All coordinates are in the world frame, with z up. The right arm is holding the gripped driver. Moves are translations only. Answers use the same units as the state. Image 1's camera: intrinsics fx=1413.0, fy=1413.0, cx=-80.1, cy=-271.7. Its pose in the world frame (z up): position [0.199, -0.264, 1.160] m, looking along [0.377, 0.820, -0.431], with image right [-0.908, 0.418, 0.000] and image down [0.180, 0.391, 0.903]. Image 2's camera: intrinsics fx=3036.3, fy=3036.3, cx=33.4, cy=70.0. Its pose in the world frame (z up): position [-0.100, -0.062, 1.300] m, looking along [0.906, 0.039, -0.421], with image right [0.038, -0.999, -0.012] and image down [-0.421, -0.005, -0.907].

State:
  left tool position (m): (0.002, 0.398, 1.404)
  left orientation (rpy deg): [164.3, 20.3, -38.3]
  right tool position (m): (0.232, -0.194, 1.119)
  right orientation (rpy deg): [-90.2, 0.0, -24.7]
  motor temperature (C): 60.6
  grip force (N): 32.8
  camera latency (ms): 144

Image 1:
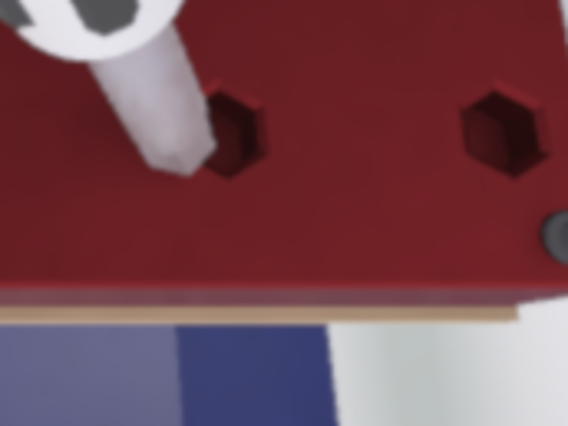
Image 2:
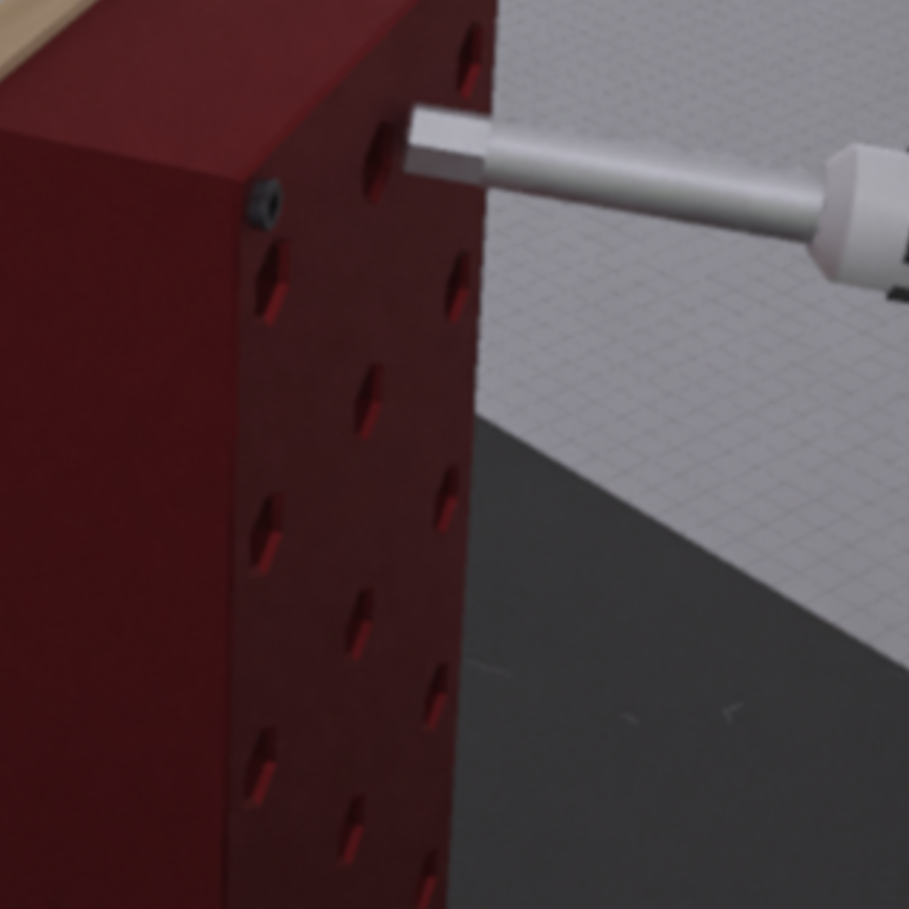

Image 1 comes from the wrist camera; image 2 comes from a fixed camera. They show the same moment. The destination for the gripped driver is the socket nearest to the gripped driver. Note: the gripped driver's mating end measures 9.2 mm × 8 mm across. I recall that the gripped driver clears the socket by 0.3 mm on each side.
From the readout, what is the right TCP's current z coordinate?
1.119
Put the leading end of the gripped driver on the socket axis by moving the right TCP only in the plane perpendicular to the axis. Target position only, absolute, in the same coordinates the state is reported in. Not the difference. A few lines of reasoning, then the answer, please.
Now at (0.232, -0.194, 1.119)
Move by (-0.005, 0.002, -0.001)
x: 0.232 - 0.005 = 0.227
y: -0.194 + 0.002 = -0.192
z: 1.119 - 0.001 = 1.118
Answer: (0.227, -0.192, 1.118)
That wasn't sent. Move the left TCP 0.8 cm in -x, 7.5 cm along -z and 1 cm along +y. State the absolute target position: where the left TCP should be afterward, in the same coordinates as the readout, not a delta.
(-0.006, 0.408, 1.329)
